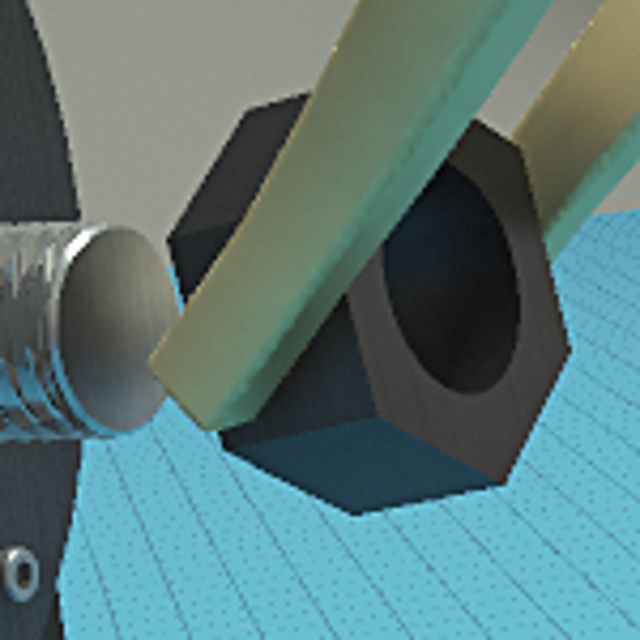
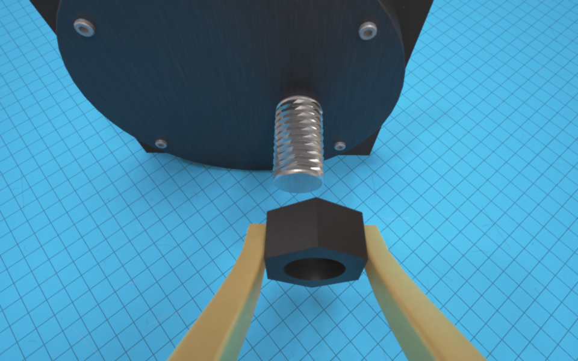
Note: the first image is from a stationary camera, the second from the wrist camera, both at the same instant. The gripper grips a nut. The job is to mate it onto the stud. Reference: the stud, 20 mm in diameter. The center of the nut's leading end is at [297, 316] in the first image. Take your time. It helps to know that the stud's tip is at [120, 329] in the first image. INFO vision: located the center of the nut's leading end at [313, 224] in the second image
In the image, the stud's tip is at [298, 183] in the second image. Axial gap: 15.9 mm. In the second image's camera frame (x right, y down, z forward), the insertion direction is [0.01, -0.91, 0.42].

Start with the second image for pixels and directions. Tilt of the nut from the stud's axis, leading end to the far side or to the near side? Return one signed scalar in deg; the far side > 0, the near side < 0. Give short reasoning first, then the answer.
If it were straight, the nut would be seen about 72° from end-on
It's seen about 62° from end-on
Its back end leans 72 - 62 = 10° to the near side, so its leading end points to the far side
=> 10
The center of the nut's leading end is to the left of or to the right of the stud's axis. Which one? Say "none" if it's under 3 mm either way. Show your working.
Leading end at [313, 224], stud at [298, 183]
Gap along the axis ≈ 15.9 mm
Pushed straight on, it lands at [312, 184]
Its miss has a component of 14.3 px right
Scale that way ≈ 2.65 px/mm
Offset = 14.3 / 2.65 = 5.4 mm
=> right
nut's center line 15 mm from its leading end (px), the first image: [433, 282]
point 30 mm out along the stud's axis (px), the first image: [396, 321]
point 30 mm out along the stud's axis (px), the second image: [297, 263]
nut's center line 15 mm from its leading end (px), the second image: [314, 264]
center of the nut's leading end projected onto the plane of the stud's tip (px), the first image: [155, 320]
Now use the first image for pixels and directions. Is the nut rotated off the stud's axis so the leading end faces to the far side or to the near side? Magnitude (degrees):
far side, 1°
